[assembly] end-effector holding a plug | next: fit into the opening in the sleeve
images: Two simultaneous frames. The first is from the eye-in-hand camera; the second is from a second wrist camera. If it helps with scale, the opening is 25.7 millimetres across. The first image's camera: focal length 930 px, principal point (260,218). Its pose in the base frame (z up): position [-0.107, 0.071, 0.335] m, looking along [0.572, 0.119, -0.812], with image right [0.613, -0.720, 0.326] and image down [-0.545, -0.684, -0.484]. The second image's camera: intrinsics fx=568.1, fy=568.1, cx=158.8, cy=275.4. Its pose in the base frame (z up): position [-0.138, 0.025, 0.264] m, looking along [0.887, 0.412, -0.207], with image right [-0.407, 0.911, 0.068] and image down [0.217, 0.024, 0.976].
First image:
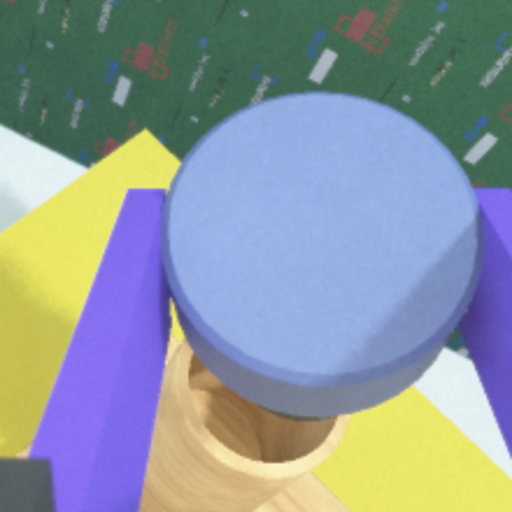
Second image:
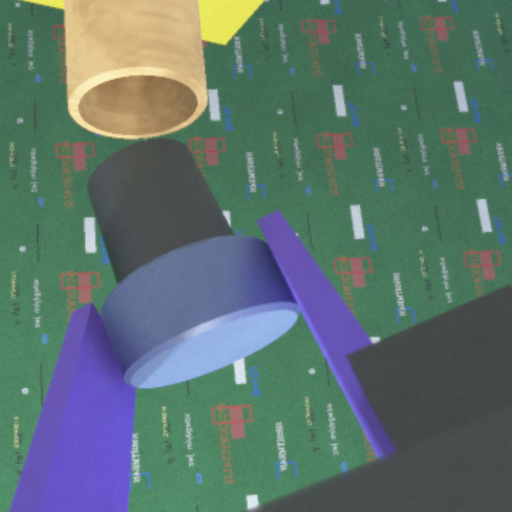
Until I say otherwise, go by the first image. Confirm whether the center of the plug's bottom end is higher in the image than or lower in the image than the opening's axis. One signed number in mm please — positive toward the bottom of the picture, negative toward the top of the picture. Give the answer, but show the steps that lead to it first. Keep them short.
Tip at (305,342), opening at (266,383)
Gap along the axis ≈ 14.9 mm
Pushed straight in, it lands at (271,377)
Its miss has a component of 6.3 px toward the top of the picture
Scale that way ≈ 5.93 px/mm
Offset = 6.3 / 5.93 = 1.1 mm
So: -1.1
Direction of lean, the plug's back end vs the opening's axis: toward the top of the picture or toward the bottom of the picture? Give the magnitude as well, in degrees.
Down, 5°
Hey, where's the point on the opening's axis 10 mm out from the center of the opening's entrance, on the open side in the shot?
(288,360)
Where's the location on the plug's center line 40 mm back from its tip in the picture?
(321,228)
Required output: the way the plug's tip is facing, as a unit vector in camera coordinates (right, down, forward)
[0.00, 0.43, 0.90]
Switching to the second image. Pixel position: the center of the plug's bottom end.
(140,175)
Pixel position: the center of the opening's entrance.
(138,108)
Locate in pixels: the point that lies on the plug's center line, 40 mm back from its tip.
(212,346)
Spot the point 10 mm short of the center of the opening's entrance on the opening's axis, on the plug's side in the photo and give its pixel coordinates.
(141,151)
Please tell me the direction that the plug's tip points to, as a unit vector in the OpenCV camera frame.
[-0.35, -0.86, 0.37]
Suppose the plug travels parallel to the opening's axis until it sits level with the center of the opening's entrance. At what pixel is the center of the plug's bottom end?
(136,111)
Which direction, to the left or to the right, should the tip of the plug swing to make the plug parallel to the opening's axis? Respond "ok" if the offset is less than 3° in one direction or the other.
Right
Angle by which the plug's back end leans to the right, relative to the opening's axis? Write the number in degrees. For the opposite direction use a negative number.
16
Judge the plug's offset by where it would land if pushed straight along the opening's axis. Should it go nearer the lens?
Yes
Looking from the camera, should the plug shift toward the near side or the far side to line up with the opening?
Near side
